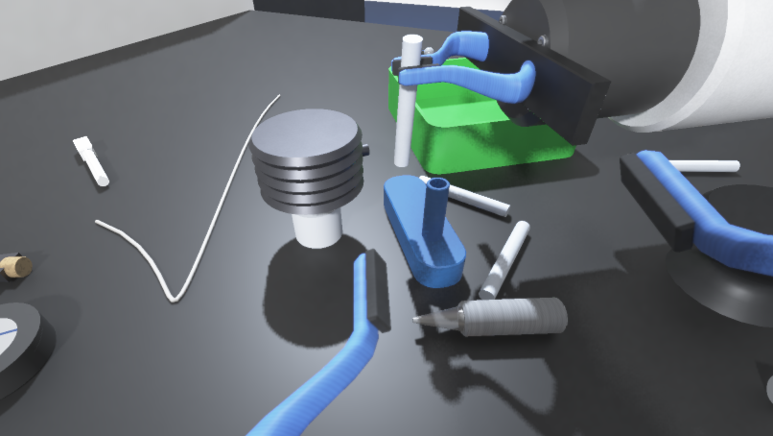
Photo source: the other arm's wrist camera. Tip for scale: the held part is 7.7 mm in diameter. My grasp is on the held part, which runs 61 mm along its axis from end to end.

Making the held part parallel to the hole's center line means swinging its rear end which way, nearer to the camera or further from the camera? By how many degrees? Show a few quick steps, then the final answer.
If it were straight, the held part would be seen about 59° from end-on
It's seen about 51° from end-on
Its rear end leans 59 - 51 = 8° nearer to the camera, so its bottom points further from the camera
So: further, 8°
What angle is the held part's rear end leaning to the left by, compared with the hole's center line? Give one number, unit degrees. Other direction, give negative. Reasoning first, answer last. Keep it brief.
Bottom at (401, 162)
50 mm back along its center line: (410, 66)
If it were straight, that would be at (405, 59)
The difference has a component of 5.5 px to the right
At about 2.4 px/mm, that's 5.5 / 2.4 = 2.3 mm
Its rear end leans asin(2.3 / 50) = 3° that way, so its bottom points to the left
So: -3
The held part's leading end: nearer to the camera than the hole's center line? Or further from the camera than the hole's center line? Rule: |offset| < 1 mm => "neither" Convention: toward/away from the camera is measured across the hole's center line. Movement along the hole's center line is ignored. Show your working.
Bottom at (401, 162), hole at (438, 183)
Gap along the axis ≈ 0.7 mm
Pushed straight in, it lands at (401, 163)
Its miss has a component of 17.8 px further from the camera
Scale that way ≈ 1.09 px/mm
Offset = 17.8 / 1.09 = 16.3 mm
So: further
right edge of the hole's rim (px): (446, 183)
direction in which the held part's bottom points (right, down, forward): [0.02, 0.66, 0.76]
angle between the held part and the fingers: 90°
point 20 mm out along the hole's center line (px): (442, 145)
